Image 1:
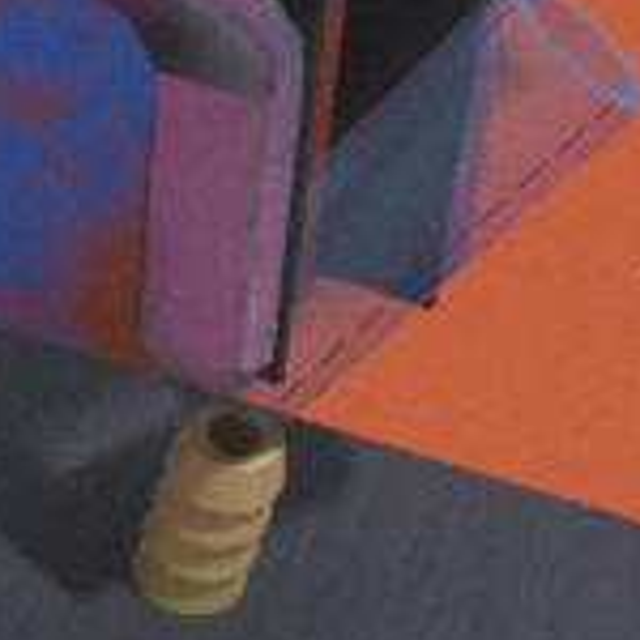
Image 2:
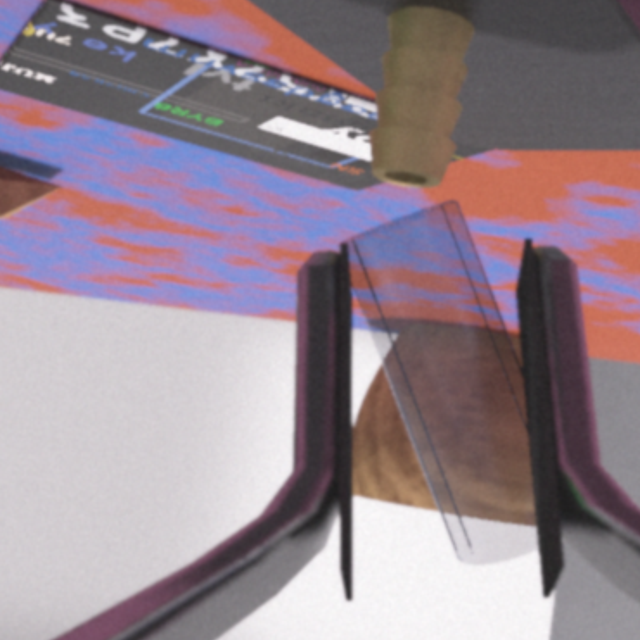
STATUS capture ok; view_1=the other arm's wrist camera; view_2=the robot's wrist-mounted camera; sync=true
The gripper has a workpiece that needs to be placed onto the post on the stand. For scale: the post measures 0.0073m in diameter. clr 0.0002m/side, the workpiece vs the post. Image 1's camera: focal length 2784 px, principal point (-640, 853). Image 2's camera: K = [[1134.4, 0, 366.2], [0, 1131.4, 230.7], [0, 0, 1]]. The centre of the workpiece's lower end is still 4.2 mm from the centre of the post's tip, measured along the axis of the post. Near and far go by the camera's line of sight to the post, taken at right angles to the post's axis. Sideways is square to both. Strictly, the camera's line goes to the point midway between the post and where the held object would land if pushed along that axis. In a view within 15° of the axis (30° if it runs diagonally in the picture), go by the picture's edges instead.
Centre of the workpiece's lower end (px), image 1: (224, 367)
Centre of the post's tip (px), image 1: (236, 434)
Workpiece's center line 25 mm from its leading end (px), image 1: (548, 68)
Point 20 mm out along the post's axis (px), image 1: (320, 194)
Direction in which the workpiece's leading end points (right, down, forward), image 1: [-0.52, 0.55, 0.66]
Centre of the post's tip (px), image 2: (406, 178)
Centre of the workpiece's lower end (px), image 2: (396, 221)
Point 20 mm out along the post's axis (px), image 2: (367, 421)
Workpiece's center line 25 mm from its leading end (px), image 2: (507, 511)
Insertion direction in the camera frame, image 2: [0.16, -0.97, 0.20]
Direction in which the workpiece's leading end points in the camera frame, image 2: [-0.36, -0.93, -0.04]
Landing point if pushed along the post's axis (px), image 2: (404, 170)
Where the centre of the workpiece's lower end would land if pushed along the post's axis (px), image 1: (208, 414)
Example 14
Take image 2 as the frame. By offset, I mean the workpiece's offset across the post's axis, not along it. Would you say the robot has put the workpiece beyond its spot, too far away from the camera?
No
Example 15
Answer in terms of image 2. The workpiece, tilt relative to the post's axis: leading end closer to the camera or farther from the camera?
Closer
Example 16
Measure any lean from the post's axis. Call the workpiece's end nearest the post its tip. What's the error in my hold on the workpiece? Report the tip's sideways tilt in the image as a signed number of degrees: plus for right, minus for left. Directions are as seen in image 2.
-30°
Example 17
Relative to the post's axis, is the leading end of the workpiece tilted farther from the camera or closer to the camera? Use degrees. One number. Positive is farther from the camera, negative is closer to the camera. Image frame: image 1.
-20
